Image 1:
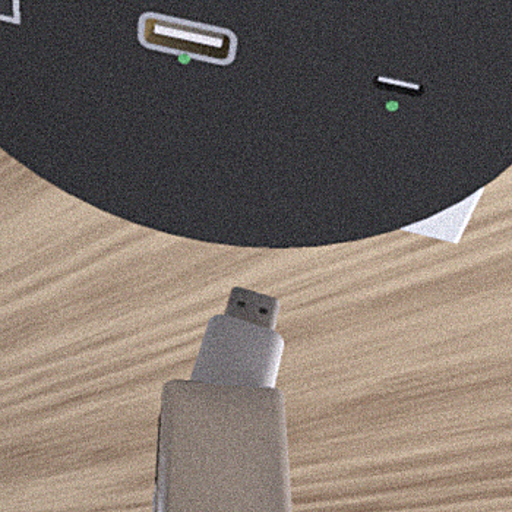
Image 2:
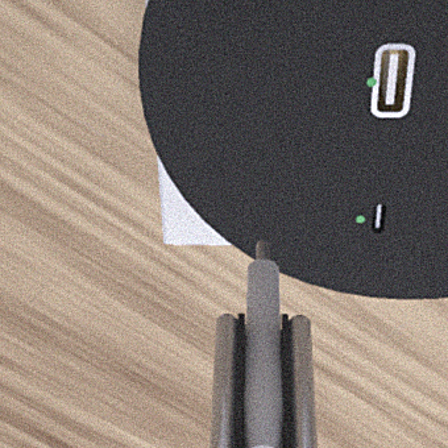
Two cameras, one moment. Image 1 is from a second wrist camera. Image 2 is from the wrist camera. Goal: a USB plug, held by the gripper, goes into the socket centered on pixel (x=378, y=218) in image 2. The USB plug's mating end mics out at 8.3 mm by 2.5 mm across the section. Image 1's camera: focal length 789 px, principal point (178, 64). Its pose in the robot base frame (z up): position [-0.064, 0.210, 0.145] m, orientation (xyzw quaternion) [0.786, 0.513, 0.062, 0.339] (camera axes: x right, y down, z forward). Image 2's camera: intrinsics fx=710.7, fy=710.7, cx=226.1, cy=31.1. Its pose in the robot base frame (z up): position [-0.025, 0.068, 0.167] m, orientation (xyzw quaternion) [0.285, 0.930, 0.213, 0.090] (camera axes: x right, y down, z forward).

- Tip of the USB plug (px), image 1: (256, 295)
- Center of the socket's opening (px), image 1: (398, 85)
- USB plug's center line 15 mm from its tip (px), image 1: (233, 375)
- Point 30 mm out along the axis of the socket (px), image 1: (390, 218)
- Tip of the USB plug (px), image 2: (263, 256)
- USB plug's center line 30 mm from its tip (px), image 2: (263, 395)
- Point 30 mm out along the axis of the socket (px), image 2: (401, 323)
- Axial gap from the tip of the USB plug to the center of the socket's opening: 28.7 mm
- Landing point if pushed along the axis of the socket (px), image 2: (263, 163)
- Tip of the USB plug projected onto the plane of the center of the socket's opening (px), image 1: (282, 173)

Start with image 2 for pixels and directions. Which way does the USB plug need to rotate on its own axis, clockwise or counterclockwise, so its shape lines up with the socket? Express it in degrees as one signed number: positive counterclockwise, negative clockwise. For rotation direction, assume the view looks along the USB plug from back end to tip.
0

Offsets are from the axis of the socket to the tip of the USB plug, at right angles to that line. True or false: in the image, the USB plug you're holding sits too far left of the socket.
True

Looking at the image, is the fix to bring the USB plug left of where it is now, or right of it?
The fix is to bring it right.

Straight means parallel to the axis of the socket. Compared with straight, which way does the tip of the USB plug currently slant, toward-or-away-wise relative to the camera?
Away from the camera

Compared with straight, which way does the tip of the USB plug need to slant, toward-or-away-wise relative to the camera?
Toward the camera

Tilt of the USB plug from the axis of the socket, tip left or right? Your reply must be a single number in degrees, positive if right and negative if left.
0

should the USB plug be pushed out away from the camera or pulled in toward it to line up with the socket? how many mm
pushed out away from the camera, 18.8 mm
